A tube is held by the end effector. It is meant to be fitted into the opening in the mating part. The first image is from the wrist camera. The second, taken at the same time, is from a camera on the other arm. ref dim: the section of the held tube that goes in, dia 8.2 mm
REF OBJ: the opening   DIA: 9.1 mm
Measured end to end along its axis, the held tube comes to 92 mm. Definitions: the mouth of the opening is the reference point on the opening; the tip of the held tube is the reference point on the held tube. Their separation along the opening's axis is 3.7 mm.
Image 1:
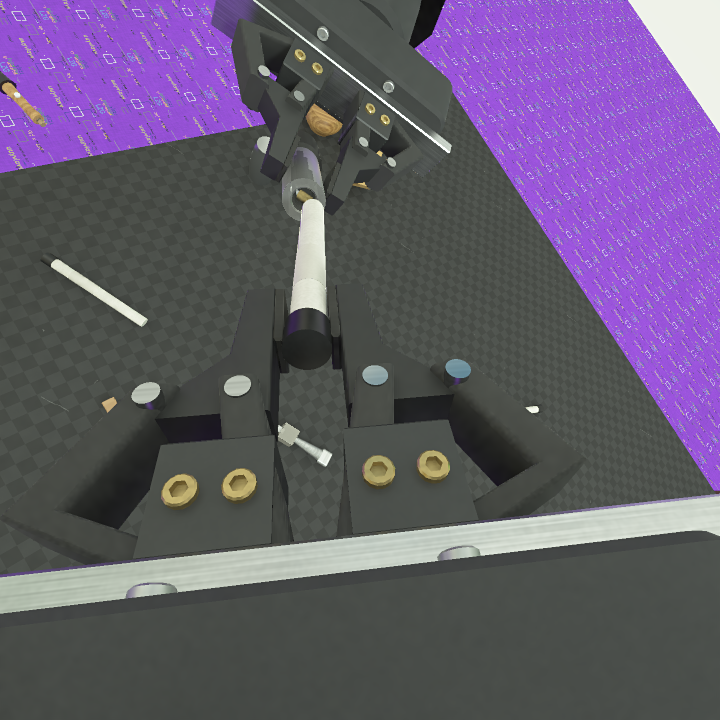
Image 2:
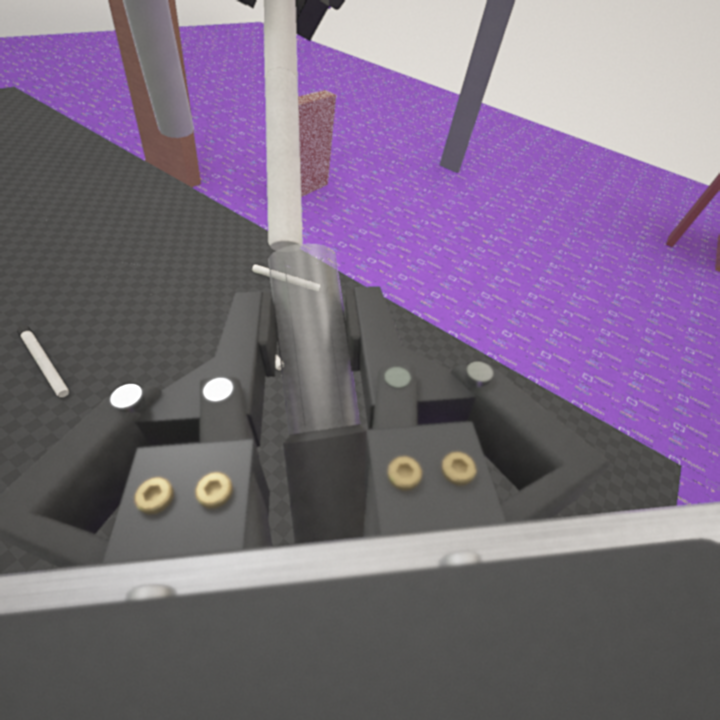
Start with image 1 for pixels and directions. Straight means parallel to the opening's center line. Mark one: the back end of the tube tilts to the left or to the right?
left

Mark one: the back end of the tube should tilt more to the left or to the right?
right

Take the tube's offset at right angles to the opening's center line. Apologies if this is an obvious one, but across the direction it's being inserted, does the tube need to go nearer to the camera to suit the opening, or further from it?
nearer

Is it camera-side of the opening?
No.

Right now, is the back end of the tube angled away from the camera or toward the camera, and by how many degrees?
Toward the camera, 5 degrees

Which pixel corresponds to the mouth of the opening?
(304, 200)

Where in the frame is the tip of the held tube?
(312, 209)

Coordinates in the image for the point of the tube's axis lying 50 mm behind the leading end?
(310, 263)

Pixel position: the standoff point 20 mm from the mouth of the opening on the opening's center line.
(306, 222)

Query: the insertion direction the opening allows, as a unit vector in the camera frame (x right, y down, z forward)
[-0.14, -0.65, 0.74]

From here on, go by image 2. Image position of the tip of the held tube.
(285, 246)

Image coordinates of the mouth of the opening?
(302, 258)

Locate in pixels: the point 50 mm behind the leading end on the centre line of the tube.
(281, 64)

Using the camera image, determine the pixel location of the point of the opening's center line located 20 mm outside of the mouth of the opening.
(292, 185)

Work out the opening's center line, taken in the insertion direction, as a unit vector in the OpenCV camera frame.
[0.15, 0.98, -0.16]

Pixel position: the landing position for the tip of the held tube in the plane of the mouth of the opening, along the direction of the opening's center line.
(287, 260)

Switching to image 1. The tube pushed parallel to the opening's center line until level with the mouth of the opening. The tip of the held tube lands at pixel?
(312, 205)

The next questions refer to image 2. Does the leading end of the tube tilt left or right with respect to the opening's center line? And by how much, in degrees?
Left, 5°
